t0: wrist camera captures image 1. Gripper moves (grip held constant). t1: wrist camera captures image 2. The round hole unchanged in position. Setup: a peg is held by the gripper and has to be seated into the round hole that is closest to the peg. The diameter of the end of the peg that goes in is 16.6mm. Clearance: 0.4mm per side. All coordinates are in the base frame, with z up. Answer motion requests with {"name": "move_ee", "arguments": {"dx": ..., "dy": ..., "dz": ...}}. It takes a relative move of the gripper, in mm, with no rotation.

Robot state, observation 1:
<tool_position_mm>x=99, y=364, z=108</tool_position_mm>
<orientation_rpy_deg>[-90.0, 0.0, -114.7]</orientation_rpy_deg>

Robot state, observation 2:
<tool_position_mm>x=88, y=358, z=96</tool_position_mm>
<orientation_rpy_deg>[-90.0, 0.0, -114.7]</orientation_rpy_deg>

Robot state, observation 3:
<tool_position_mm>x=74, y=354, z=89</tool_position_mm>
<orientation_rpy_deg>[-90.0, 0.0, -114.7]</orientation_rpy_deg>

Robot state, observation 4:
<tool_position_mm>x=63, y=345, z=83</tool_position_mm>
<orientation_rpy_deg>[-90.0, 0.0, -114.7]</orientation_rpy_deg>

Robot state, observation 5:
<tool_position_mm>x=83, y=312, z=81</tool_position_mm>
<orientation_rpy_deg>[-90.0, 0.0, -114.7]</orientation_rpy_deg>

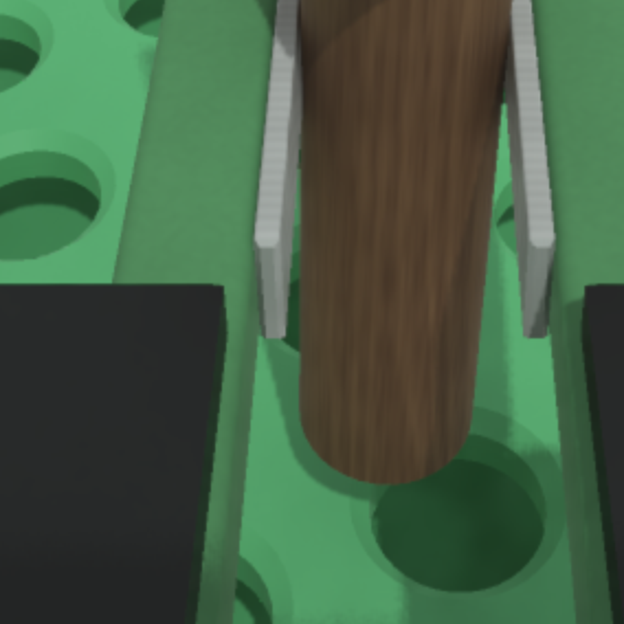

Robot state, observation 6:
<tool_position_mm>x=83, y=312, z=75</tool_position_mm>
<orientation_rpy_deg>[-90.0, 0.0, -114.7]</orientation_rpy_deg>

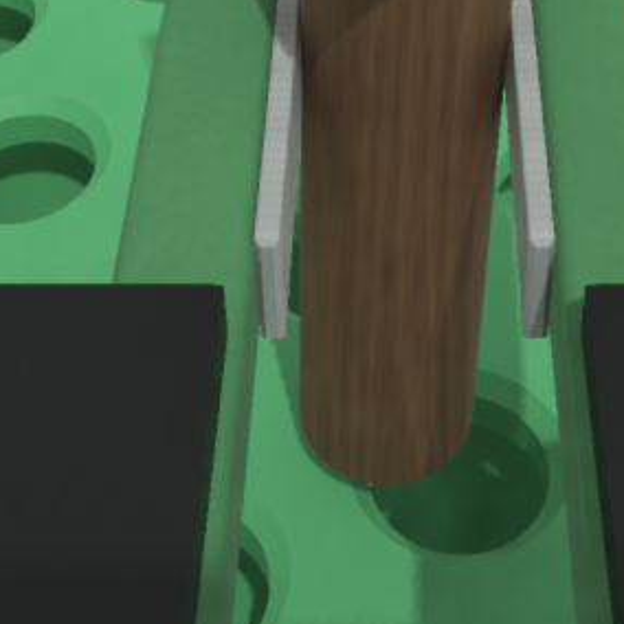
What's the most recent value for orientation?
[-90.0, 0.0, -114.7]

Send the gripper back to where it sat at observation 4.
{"name": "move_ee", "arguments": {"dx": -20, "dy": 33, "dz": 8}}
